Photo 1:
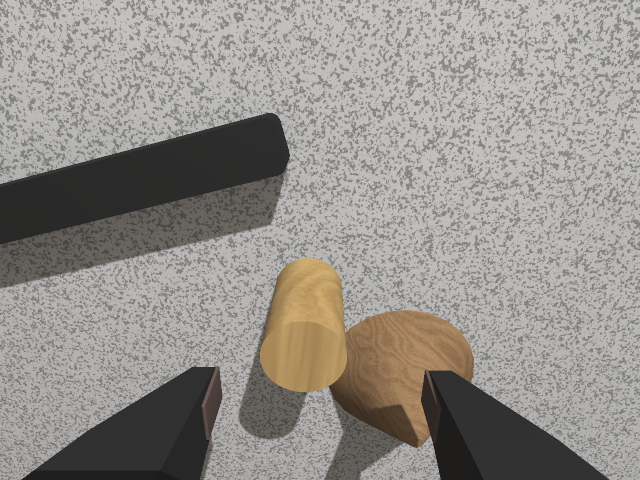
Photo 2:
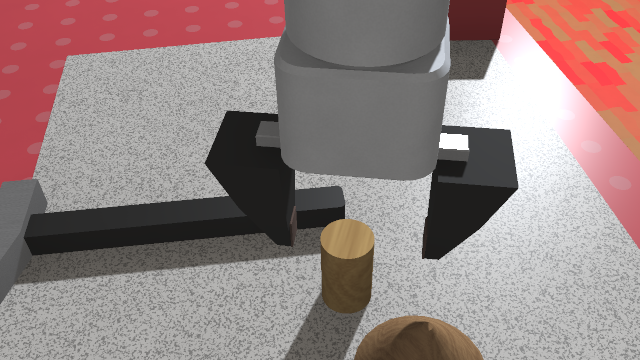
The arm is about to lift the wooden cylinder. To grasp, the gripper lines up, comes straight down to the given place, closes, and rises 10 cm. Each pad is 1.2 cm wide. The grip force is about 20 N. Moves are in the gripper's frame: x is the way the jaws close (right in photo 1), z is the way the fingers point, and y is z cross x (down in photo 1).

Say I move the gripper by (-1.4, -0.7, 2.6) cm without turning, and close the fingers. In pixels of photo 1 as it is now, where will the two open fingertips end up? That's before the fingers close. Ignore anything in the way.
(198, 314) and (369, 316)

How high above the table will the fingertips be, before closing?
2.2 cm

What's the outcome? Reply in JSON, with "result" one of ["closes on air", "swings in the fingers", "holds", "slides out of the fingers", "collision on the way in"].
{"result": "holds"}

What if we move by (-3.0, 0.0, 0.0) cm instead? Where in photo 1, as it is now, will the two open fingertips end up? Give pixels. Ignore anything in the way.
(122, 380) and (323, 383)

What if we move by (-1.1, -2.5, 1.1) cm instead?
(187, 292) and (387, 294)
